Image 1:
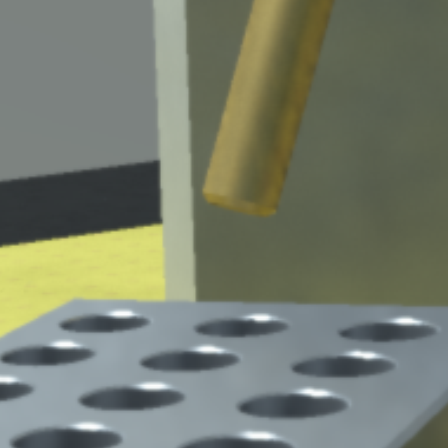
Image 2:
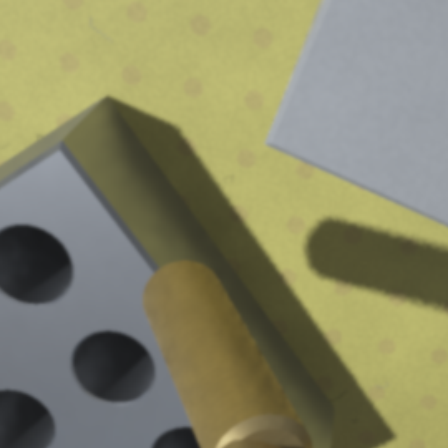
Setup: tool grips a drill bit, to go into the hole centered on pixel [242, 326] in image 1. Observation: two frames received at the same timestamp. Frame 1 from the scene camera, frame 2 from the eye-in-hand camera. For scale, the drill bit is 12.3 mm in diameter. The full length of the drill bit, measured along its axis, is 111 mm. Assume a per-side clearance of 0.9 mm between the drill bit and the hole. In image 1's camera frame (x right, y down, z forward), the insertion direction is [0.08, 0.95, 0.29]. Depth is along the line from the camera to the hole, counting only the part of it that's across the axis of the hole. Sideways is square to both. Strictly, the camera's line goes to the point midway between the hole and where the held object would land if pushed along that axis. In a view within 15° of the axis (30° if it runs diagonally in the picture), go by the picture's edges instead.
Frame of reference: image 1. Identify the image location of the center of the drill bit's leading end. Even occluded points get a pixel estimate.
[237, 209]
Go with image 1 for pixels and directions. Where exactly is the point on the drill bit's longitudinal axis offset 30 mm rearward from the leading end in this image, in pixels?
[287, 26]
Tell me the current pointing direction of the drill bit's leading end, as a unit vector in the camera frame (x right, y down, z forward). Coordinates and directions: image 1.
[-0.25, 0.96, 0.12]
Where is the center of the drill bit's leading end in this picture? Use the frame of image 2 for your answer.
[181, 294]
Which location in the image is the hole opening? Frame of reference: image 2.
[113, 368]
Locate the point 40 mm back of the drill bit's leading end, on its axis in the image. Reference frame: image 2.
[244, 422]
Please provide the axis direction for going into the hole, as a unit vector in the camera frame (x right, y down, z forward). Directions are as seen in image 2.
[0.00, -0.48, 0.88]
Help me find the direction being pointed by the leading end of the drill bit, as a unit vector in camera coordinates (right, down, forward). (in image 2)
[-0.36, -0.46, 0.81]
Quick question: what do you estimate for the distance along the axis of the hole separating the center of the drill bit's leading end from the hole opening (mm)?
13.7 mm
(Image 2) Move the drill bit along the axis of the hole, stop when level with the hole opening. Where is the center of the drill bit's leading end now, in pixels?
[196, 261]
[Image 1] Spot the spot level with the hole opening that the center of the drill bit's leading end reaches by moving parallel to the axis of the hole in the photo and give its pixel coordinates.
[239, 292]
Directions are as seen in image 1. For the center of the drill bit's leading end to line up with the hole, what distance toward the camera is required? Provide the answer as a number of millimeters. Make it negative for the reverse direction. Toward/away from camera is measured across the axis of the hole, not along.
26.0
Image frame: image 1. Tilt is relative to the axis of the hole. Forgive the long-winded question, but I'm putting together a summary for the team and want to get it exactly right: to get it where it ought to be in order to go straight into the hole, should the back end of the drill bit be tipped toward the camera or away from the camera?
Toward
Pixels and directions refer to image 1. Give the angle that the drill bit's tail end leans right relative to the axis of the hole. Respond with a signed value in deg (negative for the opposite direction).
16.9
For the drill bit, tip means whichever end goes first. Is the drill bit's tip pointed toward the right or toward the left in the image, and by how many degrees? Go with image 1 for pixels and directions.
Toward the left, 16.9°
